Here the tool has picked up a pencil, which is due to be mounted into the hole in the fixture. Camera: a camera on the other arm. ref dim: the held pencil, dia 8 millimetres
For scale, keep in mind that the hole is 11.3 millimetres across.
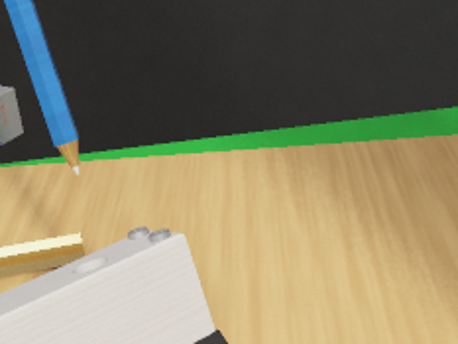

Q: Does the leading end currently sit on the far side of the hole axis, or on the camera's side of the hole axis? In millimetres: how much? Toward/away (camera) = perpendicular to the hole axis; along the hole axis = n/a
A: Unclear from this view: somewhere between 11.0 mm to the camera's side and 0.0 mm. A closer look or another angle would help.
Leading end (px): (78, 174)
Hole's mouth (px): (90, 265)
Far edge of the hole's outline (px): (88, 261)
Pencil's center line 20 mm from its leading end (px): (55, 108)
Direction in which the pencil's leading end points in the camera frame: [0.30, 0.94, 0.17]
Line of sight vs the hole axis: 77°
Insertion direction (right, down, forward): [0.30, 0.94, 0.17]
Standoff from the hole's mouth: 27.8 mm
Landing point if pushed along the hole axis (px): (108, 262)
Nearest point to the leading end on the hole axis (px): (59, 178)
